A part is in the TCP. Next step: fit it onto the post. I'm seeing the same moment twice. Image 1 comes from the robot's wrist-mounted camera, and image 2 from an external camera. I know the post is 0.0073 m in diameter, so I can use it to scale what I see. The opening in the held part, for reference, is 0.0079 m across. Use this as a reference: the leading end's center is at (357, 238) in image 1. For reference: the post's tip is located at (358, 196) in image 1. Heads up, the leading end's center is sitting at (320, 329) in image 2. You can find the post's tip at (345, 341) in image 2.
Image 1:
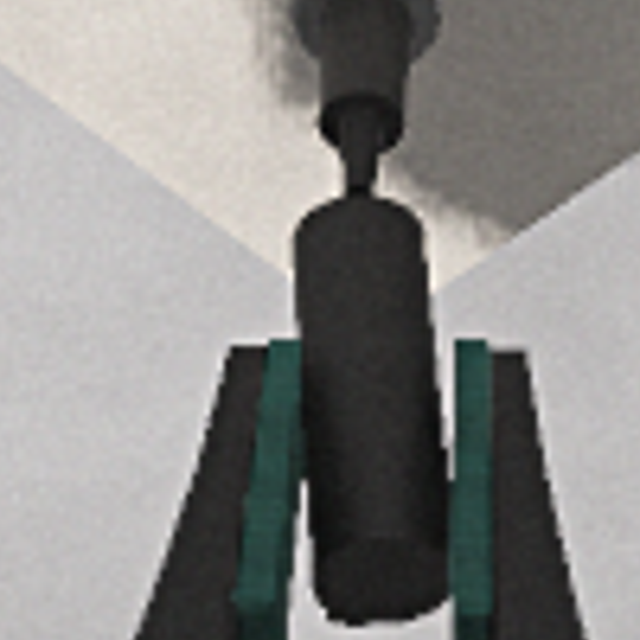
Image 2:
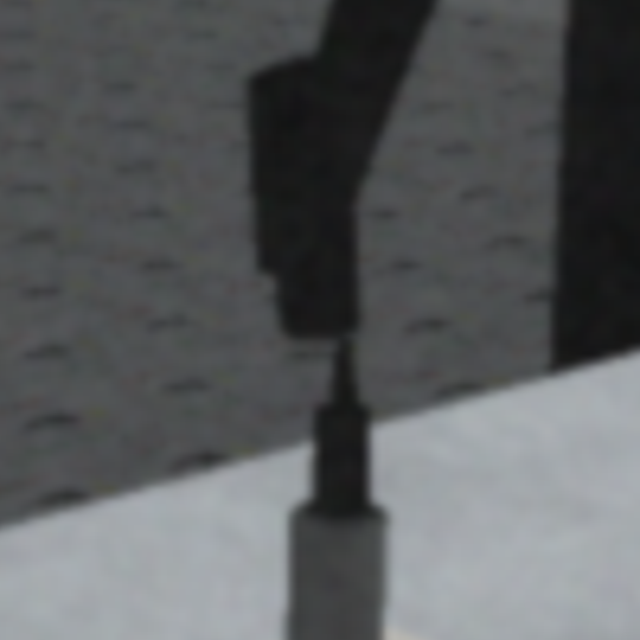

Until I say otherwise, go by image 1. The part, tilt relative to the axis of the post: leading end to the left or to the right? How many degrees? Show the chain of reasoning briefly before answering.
Leading end at (357, 238)
30 mm back along its center line: (384, 564)
If it were straight, that would be at (345, 543)
The difference has a component of 39.9 px to the right
At about 14.98 px/mm, that's 39.9 / 14.98 = 2.7 mm
Its back end leans asin(2.7 / 30) = 5° that way, so its leading end points to the left
=> left, 5°
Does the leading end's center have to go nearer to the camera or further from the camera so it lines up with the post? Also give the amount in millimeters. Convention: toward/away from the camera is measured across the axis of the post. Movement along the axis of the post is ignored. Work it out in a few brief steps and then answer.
Image 1: leading end at (357, 238), post at (358, 196)
Image 2: leading end at (320, 329), post at (345, 341)
Let g be the gap along the axis, d the offset away from image 1's camera, and s the offset to the right in image 1
s ≈ 0.1 mm
In image 1 it looks 3.0 mm out along the axis: 0.67 g + 0.75 d = 3.0
In image 2 it looks 1.3 mm out along the axis: 0.97 g + 0.03 d - 0.24 s = 1.3
Solving: g = 1.3 mm, d = 2.9 mm
=> nearer, 2.9 mm
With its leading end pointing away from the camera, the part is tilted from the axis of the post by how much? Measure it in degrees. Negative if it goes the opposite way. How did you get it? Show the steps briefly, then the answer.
If it were straight, the part would be seen about 43° from end-on
It's seen about 47° from end-on
Its back end leans 47 - 43 = 4° further from the camera, so its leading end points nearer to the camera
=> -4
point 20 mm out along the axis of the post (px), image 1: (350, 391)
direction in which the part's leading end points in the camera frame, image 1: [-0.08, -0.76, 0.64]
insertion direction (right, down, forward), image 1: [0.01, -0.71, 0.70]
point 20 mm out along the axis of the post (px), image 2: (351, 173)
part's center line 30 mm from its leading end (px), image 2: (306, 80)
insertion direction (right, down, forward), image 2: [-0.01, 0.96, 0.26]
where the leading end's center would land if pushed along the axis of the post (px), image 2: (319, 340)
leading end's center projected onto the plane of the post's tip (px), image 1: (358, 226)
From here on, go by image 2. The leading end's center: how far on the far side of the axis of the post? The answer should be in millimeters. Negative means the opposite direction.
0.2
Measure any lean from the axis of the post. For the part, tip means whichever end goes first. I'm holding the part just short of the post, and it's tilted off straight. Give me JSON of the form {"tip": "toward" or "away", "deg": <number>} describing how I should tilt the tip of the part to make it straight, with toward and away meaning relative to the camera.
{"tip": "toward", "deg": 5}
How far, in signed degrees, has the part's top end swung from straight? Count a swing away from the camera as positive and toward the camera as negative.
-5°
